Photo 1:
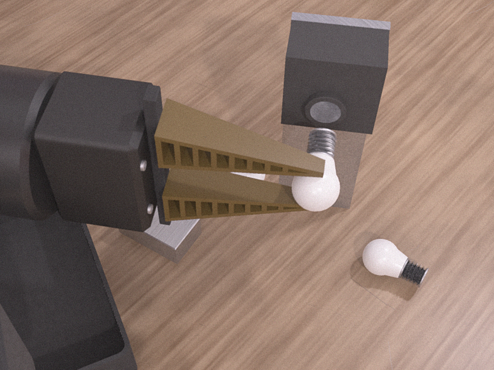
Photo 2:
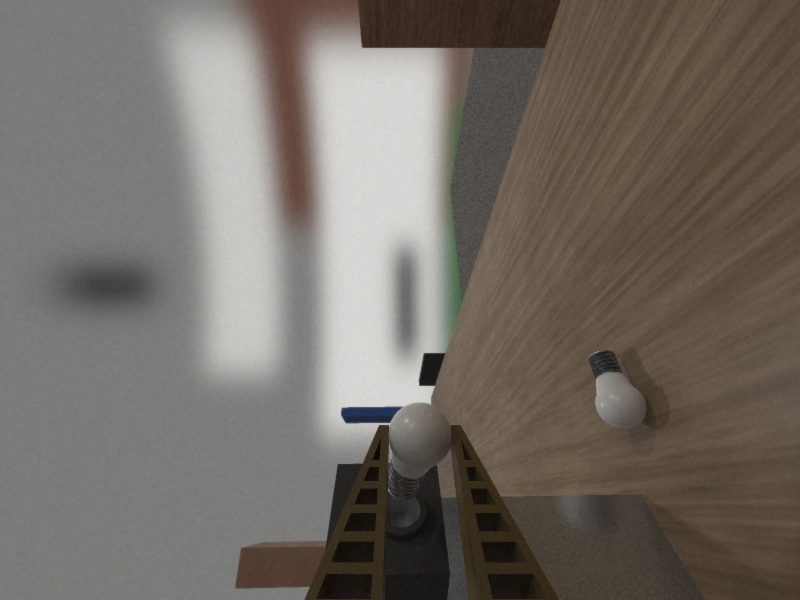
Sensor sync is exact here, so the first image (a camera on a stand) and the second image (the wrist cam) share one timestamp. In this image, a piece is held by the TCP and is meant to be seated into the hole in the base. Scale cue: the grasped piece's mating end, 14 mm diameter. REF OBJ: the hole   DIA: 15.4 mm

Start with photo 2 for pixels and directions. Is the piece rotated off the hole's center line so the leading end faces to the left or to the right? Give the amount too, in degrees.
Left, 13.3°

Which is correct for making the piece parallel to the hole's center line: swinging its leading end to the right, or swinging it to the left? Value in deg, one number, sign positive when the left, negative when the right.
-13.3

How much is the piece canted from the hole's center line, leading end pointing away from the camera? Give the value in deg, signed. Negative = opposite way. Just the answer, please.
+0.8
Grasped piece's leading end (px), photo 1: (323, 134)
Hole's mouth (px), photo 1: (325, 112)
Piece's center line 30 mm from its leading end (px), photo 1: (315, 190)
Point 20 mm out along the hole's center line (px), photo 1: (322, 142)
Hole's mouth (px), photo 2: (401, 508)
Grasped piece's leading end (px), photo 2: (401, 484)
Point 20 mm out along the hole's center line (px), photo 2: (401, 476)
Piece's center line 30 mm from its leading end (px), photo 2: (420, 432)
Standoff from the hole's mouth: 14.9 mm
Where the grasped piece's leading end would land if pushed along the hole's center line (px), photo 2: (401, 508)
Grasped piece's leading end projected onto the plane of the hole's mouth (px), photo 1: (325, 112)
